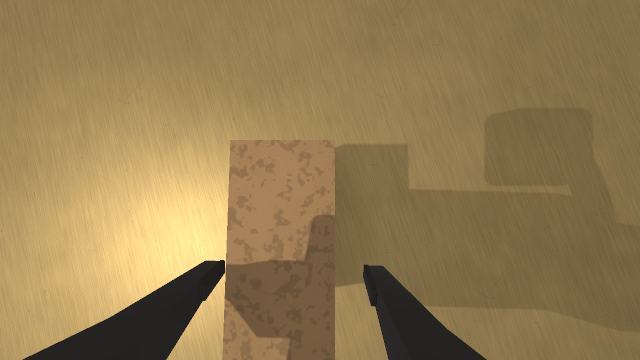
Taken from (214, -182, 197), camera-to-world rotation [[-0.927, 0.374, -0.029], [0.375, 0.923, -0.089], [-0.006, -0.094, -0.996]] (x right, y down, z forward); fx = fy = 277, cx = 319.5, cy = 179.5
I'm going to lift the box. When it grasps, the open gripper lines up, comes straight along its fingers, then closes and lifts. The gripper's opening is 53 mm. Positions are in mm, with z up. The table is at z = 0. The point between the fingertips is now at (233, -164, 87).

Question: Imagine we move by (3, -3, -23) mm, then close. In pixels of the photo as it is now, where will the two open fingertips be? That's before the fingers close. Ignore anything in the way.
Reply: (234, 251) and (347, 254)

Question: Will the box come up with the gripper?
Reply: Yes.

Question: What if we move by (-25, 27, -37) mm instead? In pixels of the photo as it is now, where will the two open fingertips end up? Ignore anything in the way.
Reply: (314, 282) and (418, 285)

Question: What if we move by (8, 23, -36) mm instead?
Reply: (251, 299) and (356, 303)
